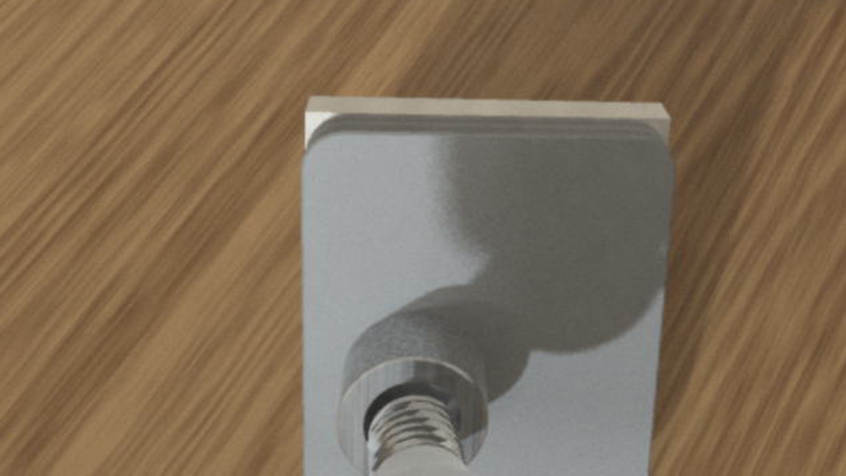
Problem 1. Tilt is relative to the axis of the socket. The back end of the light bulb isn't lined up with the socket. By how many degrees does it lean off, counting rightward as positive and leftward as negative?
+5°
